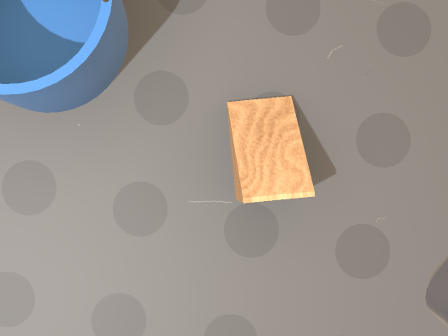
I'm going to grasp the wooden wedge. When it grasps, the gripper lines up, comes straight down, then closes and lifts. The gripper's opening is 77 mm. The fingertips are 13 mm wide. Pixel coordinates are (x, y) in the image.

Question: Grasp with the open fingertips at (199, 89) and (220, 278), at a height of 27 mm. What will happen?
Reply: The fingers miss it, and close on air.
